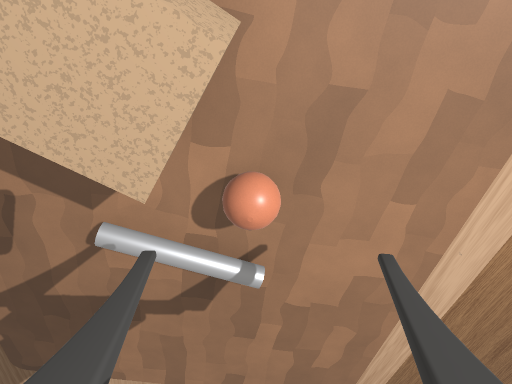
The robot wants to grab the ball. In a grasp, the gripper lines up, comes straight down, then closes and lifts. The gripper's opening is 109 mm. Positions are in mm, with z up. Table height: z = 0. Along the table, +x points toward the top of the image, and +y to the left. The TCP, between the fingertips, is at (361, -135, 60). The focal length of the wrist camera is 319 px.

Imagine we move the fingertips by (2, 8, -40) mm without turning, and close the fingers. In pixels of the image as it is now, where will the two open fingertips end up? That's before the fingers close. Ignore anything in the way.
(161, 202) and (345, 203)

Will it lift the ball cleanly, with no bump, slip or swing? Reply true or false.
true
